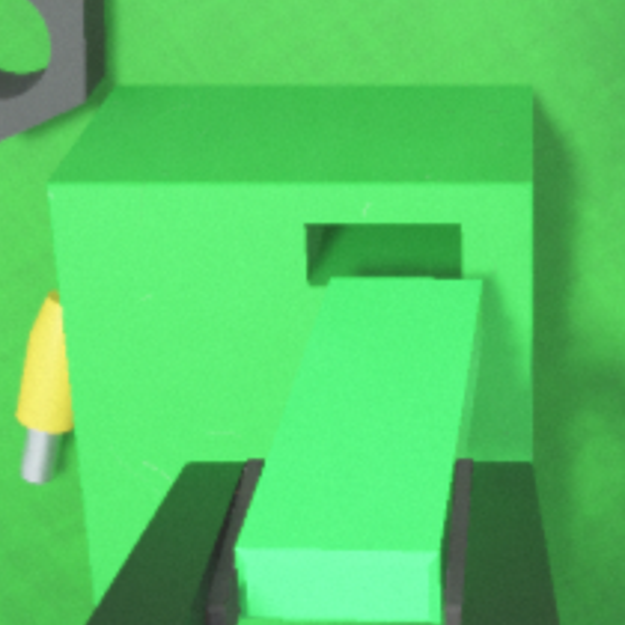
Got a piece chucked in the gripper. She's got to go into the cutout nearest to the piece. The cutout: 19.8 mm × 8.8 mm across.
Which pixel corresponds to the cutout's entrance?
[384, 255]
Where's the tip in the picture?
[408, 304]
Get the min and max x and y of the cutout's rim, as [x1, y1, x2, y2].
[304, 222, 463, 287]
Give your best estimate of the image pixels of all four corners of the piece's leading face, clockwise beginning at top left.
[340, 281], [475, 283], [475, 326], [342, 324]
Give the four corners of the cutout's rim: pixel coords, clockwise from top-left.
[304, 222], [461, 222], [463, 287], [307, 287]
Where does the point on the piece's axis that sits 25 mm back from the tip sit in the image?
[386, 393]
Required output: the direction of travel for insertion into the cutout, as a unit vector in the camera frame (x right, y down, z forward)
[0.00, -0.41, 0.91]
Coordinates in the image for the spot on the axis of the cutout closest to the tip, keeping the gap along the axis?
[379, 276]
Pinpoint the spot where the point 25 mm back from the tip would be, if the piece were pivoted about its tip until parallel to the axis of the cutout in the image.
[394, 393]
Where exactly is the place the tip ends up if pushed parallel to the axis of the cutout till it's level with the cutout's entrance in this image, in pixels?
[411, 282]
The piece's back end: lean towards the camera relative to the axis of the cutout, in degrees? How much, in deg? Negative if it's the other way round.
-0.6
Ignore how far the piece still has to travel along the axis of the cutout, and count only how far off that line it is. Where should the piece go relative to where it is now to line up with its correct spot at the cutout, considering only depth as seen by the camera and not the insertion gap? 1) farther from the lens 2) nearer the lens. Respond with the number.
2
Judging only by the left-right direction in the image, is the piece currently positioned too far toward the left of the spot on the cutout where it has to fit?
No
